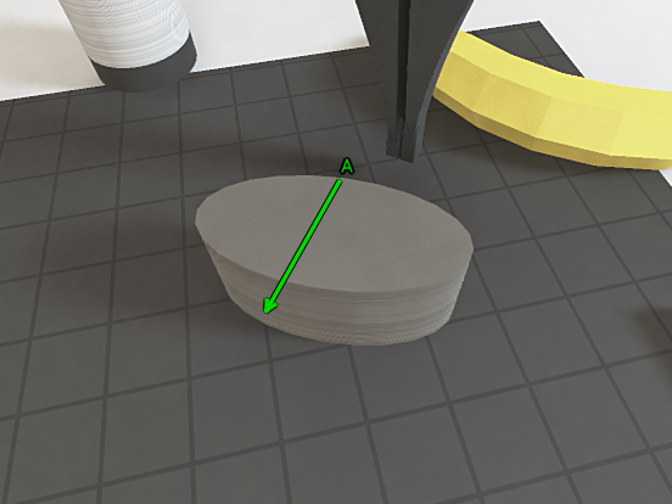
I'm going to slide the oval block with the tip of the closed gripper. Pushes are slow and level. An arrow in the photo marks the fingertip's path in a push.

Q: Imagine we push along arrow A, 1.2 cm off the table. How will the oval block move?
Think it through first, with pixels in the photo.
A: The push goes from [339, 181] to [266, 310].
In the photo, it goes mostly down.
The center of mass is at [333, 261]. Projected to the push's height, it's at [334, 273].
The push's line passes left of the center of mass.
Pushing down, left of the center of mass, turns it counterclockwise.
Answer: It slides, and turns counterclockwise by about 50° (seen from above).
